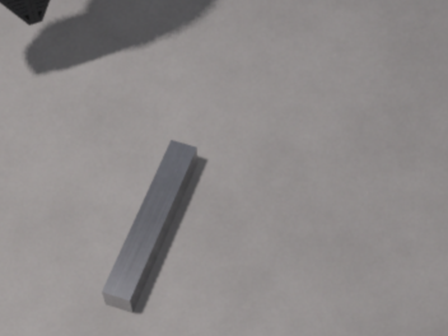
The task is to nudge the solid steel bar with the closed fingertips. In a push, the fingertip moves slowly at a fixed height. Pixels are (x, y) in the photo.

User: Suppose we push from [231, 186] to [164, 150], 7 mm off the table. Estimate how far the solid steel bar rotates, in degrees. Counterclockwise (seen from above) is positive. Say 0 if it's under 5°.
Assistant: 24

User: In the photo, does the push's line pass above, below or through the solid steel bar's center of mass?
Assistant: Above it

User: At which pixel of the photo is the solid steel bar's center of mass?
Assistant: [152, 223]

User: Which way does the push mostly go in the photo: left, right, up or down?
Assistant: left
